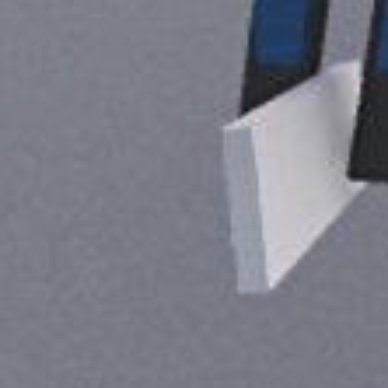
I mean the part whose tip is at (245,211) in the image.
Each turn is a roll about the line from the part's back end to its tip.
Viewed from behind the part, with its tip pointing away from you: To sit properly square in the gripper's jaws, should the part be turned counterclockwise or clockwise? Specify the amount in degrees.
counterclockwise, 13°
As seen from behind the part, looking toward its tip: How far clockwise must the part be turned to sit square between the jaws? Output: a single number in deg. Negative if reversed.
-13
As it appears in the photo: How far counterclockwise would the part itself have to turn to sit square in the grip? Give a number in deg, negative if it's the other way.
-13
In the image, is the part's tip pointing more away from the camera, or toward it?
toward
